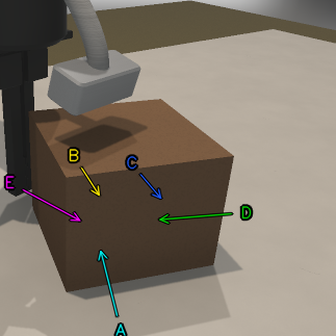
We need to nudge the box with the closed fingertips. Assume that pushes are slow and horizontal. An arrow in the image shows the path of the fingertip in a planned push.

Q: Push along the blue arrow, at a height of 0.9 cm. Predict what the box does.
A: It slides, and turns clockwise by about 20° (seen from above).
